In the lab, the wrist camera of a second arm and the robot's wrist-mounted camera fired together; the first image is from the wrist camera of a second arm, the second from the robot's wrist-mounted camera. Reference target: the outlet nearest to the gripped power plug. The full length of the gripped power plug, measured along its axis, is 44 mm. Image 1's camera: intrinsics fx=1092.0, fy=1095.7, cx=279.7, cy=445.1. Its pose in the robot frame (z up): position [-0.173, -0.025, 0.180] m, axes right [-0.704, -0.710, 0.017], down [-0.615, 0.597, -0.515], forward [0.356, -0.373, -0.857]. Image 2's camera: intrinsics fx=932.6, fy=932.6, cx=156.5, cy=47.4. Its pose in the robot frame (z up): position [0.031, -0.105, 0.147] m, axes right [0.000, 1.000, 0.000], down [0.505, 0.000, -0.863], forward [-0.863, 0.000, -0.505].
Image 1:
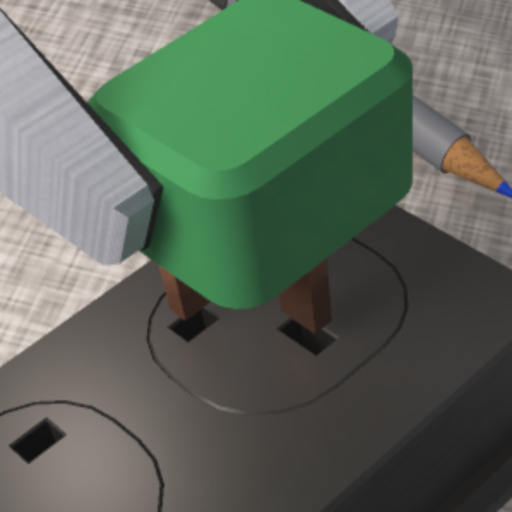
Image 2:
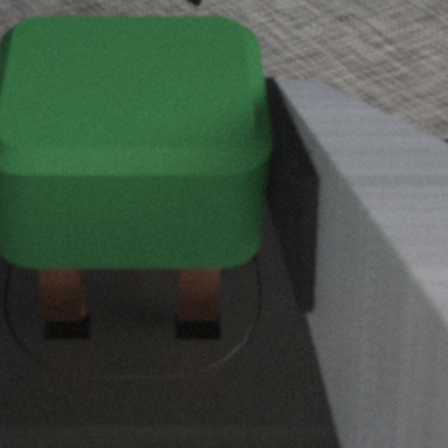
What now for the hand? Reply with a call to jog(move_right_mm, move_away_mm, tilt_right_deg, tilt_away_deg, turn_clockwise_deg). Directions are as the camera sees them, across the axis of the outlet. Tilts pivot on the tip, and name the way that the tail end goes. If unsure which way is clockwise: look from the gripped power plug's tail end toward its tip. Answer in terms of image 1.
jog(-0.1, -0.1, 0, 0, 0)

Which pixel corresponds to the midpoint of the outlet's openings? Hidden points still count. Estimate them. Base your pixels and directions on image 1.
[277, 312]

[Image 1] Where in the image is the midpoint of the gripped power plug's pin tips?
[275, 297]

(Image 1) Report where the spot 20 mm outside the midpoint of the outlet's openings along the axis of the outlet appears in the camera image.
[264, 224]

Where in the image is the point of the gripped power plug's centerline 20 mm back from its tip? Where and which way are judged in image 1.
[263, 206]

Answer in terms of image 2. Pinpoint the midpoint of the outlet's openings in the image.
[133, 278]

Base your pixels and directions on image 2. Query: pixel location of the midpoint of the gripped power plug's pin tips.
[132, 265]

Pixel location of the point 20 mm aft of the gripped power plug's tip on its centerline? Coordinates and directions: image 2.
[129, 188]

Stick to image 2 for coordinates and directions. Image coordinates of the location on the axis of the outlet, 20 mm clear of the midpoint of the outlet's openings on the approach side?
[131, 203]

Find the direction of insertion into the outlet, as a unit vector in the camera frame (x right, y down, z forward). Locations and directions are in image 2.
[0.00, 0.77, 0.64]

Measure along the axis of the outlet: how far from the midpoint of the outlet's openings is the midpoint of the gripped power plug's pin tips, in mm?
3.6 mm

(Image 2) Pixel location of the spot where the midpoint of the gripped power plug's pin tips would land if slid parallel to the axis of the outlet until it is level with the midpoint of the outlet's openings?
[132, 278]

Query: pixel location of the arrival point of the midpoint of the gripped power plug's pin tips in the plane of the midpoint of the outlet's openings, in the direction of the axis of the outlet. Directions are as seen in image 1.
[277, 312]

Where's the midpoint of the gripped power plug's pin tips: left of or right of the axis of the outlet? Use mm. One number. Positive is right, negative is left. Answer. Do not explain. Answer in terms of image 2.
-0.1
